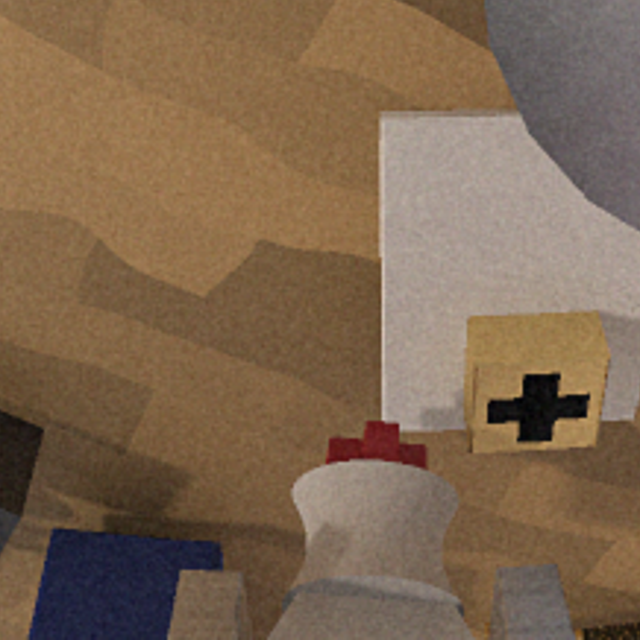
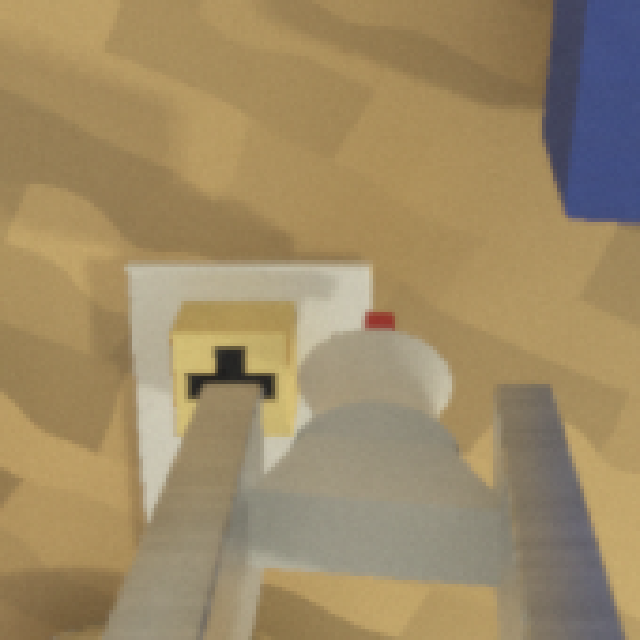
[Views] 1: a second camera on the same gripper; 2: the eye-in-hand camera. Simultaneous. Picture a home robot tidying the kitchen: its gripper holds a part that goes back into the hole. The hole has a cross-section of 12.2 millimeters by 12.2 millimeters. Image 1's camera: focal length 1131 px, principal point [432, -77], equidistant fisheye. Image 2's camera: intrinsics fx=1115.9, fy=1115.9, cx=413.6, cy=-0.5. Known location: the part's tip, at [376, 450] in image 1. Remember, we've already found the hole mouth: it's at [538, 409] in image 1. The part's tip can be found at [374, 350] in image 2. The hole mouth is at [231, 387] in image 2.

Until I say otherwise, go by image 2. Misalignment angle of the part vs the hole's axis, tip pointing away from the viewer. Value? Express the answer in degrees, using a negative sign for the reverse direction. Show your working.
If it were straight, the part would be seen about 32° from end-on
It's seen about 30° from end-on
Its rear end leans 32 - 30 = 2° toward the viewer, so its tip points away from the viewer
Answer: 2
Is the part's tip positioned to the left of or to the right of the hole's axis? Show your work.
Tip at [374, 350], hole at [231, 387]
Gap along the axis ≈ 0.4 mm
Pushed straight in, it lands at [374, 348]
Its miss has a component of 134.4 px to the right
Scale that way ≈ 7.51 px/mm
Offset = 134.4 / 7.51 = 17.9 mm
Answer: Right
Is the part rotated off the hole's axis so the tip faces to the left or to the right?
Left
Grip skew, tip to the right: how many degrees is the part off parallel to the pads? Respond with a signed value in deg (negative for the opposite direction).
-2
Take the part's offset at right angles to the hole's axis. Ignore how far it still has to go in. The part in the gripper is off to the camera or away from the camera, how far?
To the camera, 9.2 mm.
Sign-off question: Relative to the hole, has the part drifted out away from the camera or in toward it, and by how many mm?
In toward the camera, 9.2 mm
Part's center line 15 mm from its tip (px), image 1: [374, 548]
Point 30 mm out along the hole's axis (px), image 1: [578, 612]
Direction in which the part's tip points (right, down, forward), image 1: [-0.02, -0.40, 0.92]
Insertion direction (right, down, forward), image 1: [-0.07, -0.37, 0.93]
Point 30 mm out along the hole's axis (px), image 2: [186, 550]
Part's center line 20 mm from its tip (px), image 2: [375, 441]
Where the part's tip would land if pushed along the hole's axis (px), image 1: [376, 447]
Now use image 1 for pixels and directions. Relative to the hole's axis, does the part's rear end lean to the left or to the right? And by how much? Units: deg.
Left, 3°
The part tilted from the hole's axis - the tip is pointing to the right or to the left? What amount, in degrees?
Right, 3°
